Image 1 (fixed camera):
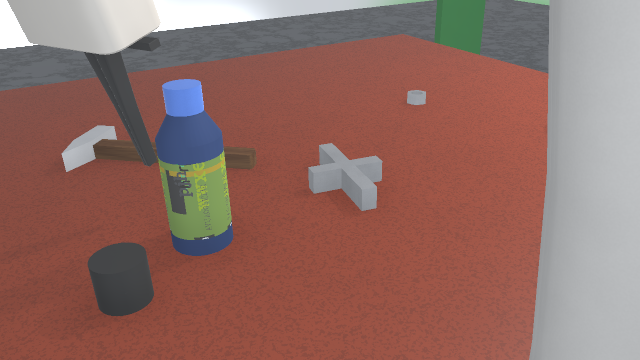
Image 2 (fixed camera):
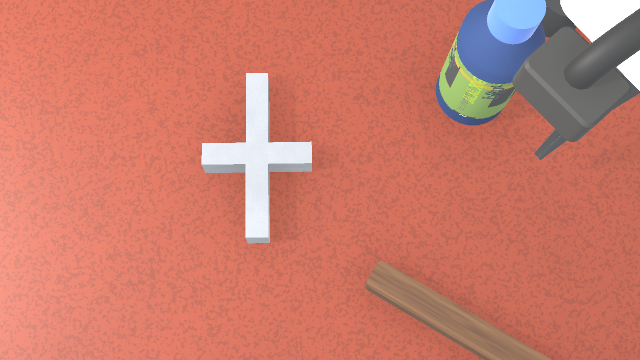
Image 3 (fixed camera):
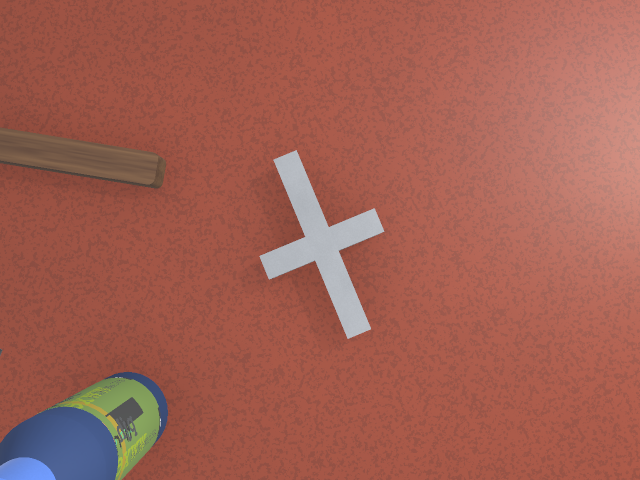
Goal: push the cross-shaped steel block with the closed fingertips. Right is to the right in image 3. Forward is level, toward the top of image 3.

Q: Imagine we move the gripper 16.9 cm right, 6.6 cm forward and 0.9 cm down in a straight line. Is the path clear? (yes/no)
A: yes
